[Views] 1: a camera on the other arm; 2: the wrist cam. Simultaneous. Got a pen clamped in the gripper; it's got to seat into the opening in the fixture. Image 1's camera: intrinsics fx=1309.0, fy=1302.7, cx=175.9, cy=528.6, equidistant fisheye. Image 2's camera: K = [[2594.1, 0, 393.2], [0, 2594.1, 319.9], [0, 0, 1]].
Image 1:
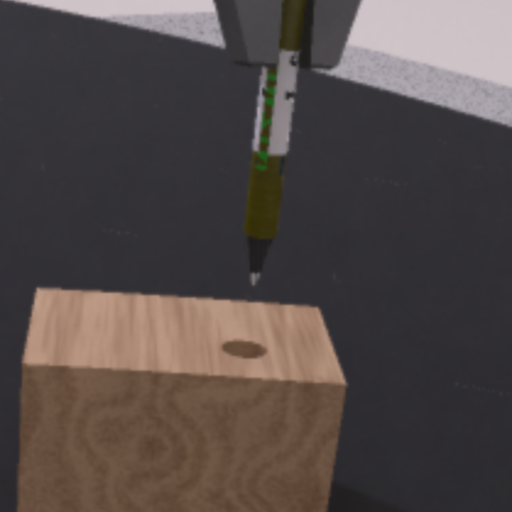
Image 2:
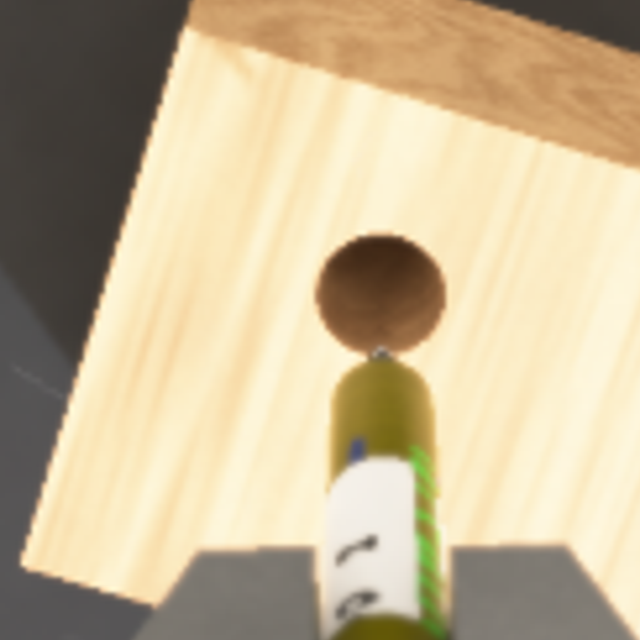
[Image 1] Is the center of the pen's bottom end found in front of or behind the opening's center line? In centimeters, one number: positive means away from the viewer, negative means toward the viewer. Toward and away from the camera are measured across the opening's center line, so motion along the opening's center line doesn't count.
-0.11
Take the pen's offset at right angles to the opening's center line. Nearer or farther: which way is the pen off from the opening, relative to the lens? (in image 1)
Nearer
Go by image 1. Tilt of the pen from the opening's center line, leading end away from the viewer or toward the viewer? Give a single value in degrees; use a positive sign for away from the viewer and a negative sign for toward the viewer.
1
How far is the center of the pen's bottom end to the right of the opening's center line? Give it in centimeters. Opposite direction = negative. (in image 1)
0.05
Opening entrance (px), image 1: (244, 349)
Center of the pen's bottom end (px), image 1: (253, 284)
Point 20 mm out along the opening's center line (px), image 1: (252, 273)
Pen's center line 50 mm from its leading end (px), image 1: (278, 83)
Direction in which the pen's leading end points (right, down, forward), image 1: [-0.09, 0.85, 0.52]
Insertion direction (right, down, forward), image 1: [-0.08, 0.86, 0.50]
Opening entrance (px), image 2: (380, 295)
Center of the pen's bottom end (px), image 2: (381, 351)
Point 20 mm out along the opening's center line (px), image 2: (381, 376)
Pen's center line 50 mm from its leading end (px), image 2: (384, 611)
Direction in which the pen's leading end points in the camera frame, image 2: [-0.01, -0.31, 0.95]
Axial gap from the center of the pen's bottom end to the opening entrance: 1.75 cm
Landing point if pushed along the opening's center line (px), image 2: (380, 282)
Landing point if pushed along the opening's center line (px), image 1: (246, 351)
